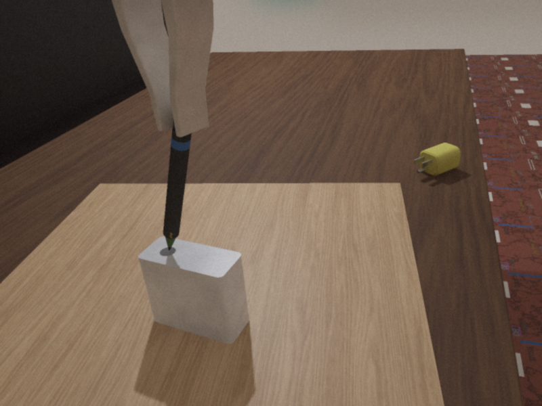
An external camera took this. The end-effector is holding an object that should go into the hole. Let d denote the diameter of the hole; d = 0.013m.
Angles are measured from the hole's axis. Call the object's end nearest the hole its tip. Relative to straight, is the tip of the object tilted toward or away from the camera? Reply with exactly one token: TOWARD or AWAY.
AWAY

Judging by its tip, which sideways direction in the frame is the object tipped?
Left

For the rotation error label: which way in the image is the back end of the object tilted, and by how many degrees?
Right, 11°

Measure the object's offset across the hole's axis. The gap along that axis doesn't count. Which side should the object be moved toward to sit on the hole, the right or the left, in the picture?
left
